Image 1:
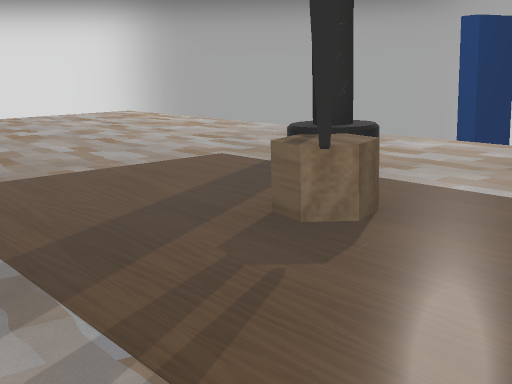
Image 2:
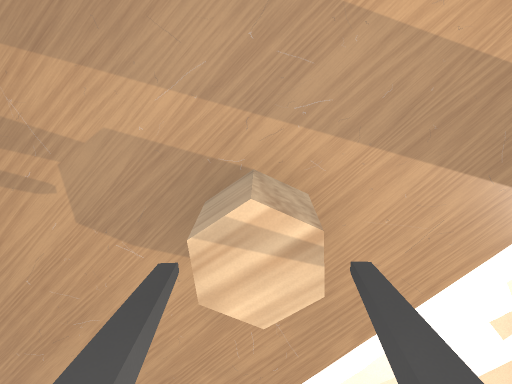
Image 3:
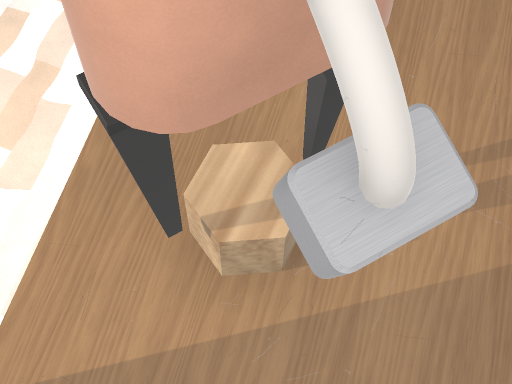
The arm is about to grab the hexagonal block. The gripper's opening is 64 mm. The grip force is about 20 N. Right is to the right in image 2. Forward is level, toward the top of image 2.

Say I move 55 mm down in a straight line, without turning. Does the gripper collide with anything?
Yes.
